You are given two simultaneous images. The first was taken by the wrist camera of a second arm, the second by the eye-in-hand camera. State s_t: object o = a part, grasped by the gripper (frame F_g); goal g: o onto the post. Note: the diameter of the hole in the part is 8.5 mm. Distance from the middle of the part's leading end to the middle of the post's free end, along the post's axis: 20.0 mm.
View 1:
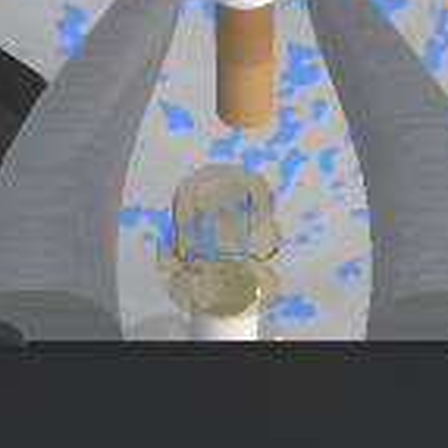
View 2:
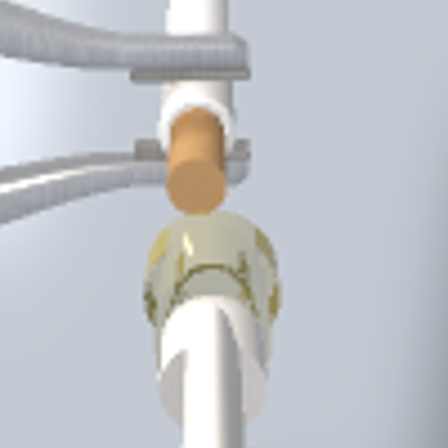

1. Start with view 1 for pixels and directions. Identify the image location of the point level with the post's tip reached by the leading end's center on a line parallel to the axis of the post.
[222, 100]

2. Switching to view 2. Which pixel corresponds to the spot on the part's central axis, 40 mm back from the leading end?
[213, 434]

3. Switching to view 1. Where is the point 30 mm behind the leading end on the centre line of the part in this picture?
[224, 329]

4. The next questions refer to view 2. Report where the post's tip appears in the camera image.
[196, 187]

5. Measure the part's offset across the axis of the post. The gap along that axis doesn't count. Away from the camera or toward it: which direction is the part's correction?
Toward the camera.

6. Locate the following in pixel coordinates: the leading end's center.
[212, 270]

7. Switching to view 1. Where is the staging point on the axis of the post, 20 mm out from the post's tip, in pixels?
[244, 209]

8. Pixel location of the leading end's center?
[223, 200]

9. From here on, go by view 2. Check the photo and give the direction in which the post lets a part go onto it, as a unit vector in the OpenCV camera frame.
[-0.01, -0.47, 0.88]

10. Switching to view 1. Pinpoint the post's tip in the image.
[244, 109]

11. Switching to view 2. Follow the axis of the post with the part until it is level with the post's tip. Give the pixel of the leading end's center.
[211, 210]

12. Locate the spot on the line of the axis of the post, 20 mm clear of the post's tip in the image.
[196, 245]

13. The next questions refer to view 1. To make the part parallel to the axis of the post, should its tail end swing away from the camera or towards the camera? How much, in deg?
Away, 0.1 degrees
